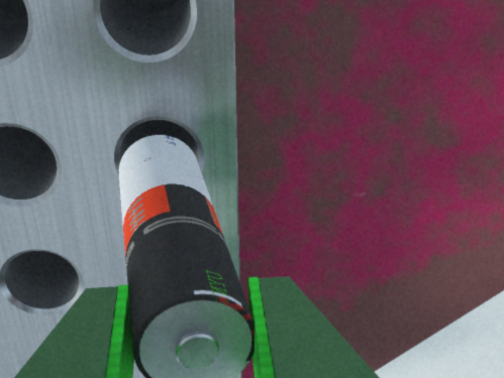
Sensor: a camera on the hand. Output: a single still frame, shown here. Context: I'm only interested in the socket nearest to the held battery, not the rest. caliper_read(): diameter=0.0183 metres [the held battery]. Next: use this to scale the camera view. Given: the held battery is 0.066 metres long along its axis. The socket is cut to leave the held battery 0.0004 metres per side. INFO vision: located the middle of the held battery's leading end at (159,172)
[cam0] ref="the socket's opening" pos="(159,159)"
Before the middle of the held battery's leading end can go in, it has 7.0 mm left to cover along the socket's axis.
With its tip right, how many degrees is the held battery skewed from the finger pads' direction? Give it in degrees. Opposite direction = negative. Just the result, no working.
-7
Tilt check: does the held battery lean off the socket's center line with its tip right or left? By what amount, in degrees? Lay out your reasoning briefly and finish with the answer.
Tip at (159,172)
50 mm back along its center line: (184,291)
If it were straight, that would be at (156,303)
The difference has a component of 27.8 px right
At about 6.08 px/mm, that's 27.8 / 6.08 = 4.6 mm
Its back end leans asin(4.6 / 50) = 5° that way, so its tip points left
Answer: Left, 5°
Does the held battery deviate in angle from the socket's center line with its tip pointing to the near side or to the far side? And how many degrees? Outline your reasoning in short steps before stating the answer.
Tip at (159,172)
50 mm back along its center line: (184,291)
If it were straight, that would be at (156,303)
The difference has a component of 11.9 px to the near side
At about 4.82 px/mm, that's 11.9 / 4.82 = 2.5 mm
Its back end leans asin(2.5 / 50) = 3° that way, so its tip points to the far side
Answer: Far side, 3°
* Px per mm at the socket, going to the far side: 3.8
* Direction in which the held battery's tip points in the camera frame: [-0.22, -0.51, 0.83]
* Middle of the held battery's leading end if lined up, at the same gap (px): (159,171)
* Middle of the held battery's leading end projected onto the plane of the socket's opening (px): (159,159)
